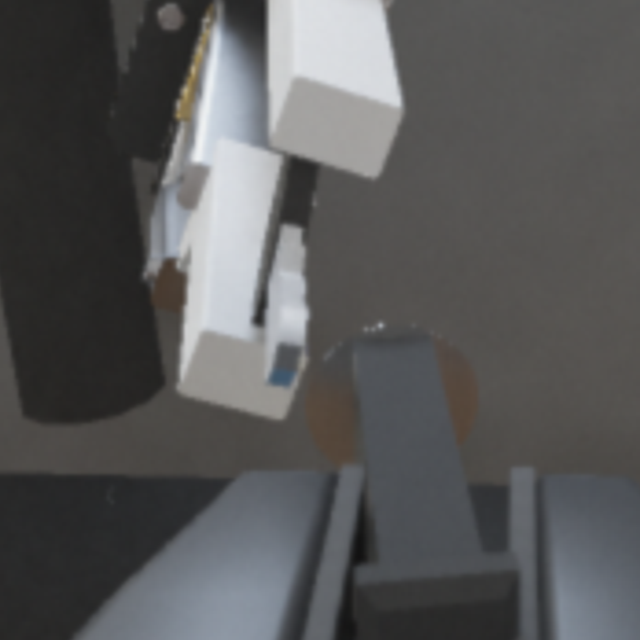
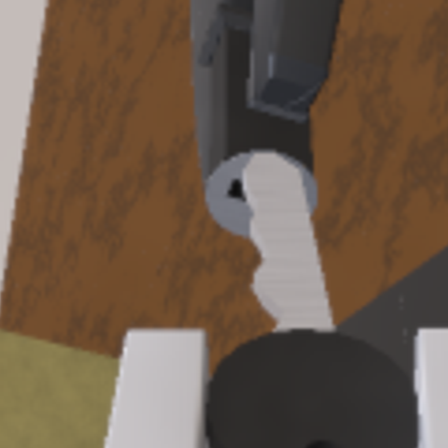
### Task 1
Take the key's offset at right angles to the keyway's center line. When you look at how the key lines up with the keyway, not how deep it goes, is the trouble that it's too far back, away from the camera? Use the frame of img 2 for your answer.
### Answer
No

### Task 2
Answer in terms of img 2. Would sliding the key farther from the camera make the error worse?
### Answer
No

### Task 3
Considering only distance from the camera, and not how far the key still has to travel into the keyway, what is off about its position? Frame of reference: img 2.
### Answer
It is too close to the camera

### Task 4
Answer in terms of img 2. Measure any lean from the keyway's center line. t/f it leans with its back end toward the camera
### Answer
false

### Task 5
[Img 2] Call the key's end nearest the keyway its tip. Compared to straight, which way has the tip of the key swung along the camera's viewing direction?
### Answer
Toward the camera

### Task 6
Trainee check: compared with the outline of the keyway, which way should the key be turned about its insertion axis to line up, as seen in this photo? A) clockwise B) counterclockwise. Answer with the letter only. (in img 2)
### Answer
A

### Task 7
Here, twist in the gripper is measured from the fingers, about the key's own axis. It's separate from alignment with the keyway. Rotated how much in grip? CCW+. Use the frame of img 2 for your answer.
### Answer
-7°

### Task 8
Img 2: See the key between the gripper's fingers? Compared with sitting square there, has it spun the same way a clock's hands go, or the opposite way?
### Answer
It has spun the same way as a clock's hands, by 7°.

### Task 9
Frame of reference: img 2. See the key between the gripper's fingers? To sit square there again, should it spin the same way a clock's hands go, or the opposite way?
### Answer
It should spin the opposite way to a clock's hands, by 7°.

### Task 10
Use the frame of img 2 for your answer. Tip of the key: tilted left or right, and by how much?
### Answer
Left by 6°

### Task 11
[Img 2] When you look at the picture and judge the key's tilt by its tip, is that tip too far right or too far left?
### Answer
The tip is too far left.
